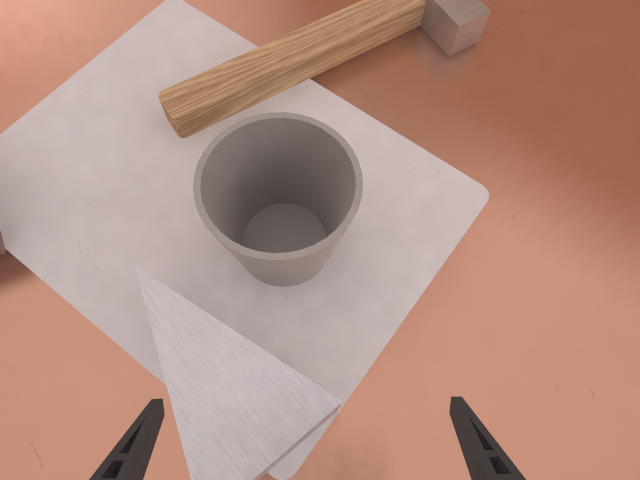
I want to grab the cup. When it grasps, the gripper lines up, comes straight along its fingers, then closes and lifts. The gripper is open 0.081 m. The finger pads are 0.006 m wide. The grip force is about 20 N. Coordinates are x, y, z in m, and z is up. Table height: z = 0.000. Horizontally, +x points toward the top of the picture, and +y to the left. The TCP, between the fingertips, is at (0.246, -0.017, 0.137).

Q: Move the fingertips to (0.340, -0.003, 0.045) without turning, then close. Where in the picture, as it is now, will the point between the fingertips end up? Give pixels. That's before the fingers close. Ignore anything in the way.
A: (281, 234)

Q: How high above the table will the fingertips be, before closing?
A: 0.045 m

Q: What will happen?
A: It's held firmly, and lifts cleanly.
